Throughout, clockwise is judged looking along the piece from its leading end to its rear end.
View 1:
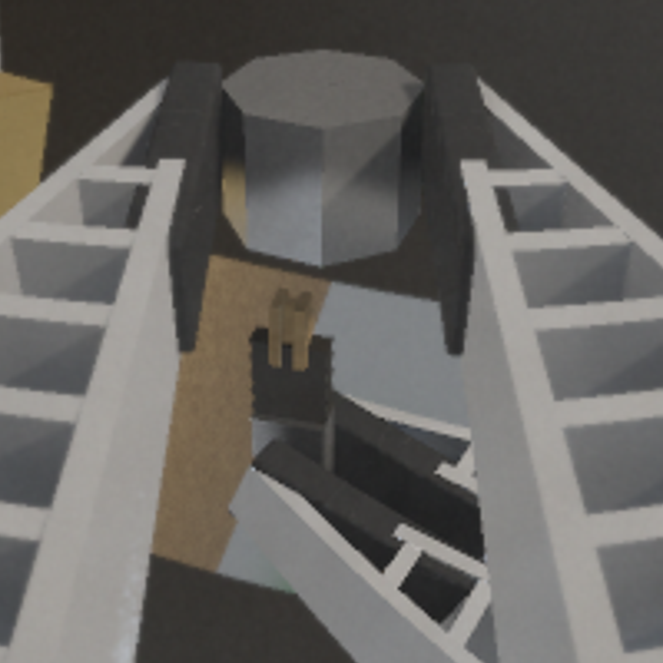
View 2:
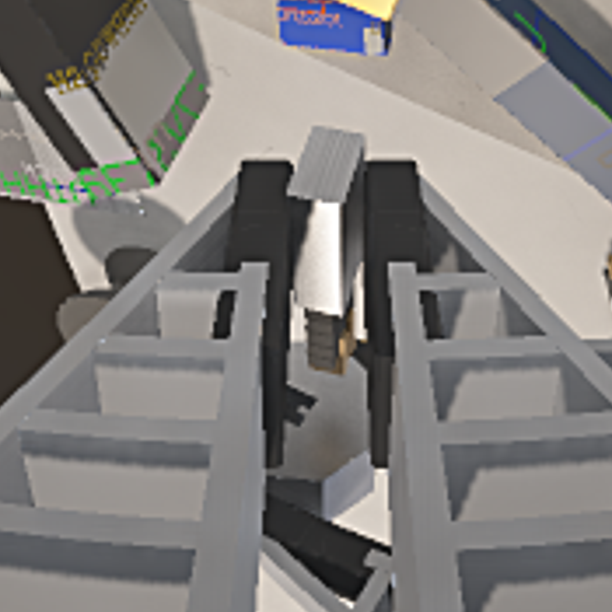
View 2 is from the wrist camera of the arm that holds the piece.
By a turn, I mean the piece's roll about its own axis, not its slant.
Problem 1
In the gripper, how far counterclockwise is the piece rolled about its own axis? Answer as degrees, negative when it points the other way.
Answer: 15.6
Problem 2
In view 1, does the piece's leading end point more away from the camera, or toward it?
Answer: Toward
